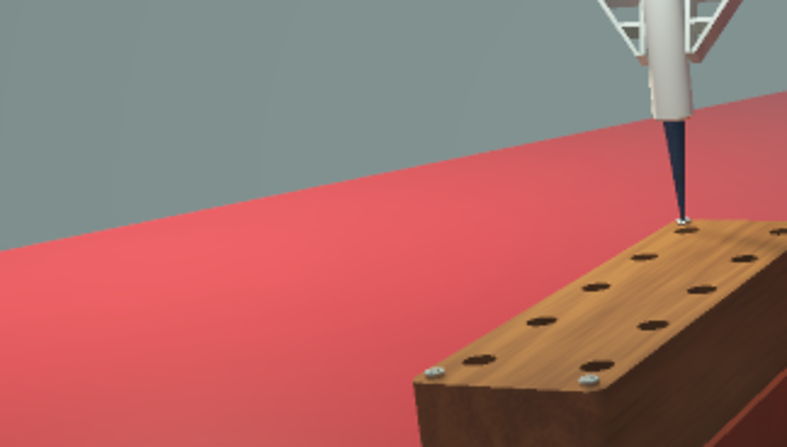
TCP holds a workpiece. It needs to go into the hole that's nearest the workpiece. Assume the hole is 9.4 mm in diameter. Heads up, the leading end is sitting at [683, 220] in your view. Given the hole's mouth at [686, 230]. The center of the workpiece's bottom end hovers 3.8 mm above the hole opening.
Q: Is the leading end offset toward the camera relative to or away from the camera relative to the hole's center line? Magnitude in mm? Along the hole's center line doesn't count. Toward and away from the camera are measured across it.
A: Hard to tell from this view: somewhere between 3.0 mm toward and 13.0 mm away. I'd look again from closer, or from another side.

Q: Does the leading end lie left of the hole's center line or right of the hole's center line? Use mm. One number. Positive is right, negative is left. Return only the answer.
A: -0.9
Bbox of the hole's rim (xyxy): [673, 227, 699, 233]
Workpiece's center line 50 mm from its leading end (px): [670, 79]
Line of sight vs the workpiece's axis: 77.1°
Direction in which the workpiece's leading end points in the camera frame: [0.08, 0.97, 0.21]
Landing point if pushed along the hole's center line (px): [684, 230]
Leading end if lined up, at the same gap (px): [685, 220]
